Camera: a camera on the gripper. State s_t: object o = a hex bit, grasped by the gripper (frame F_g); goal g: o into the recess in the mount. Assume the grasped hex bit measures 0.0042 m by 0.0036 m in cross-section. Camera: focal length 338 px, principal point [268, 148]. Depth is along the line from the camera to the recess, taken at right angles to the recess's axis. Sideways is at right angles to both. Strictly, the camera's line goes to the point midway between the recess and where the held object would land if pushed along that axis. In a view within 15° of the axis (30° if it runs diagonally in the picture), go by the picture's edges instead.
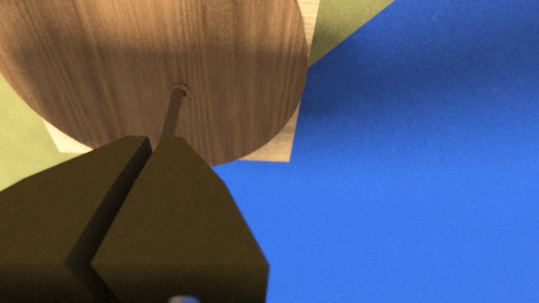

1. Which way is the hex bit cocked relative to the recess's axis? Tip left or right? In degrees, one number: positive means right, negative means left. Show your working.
Tip at [178, 91]
20 mm back along its center line: [169, 126]
If it were straight, that would be at [168, 128]
The difference has a component of 1.4 px right
At about 3.14 px/mm, that's 1.4 / 3.14 = 0.4 mm
Its back end leans asin(0.4 / 20) = 1° that way, so its tip points left
=> -1
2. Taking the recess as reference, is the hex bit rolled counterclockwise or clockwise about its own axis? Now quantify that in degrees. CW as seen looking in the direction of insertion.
Hard to tell from this view: somewhere between 10 deg clockwise and 19 deg counterclockwise. I'd look again from closer, or from another side.
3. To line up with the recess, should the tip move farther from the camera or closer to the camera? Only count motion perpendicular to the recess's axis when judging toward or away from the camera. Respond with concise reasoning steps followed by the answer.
Tip at [178, 91], recess at [180, 93]
Gap along the axis ≈ 3.8 mm
Pushed straight in, it lands at [180, 85]
Its miss has a component of 7.3 px closer to the camera
Scale that way ≈ 2.02 px/mm
Offset = 7.3 / 2.02 = 3.6 mm
=> Farther
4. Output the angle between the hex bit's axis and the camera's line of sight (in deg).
37 deg
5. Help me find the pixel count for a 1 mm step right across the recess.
2.7
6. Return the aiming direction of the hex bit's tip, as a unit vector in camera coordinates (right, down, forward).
[-0.05, -0.71, 0.71]
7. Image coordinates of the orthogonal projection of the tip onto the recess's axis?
[179, 99]
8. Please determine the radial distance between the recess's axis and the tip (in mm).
3.7 mm
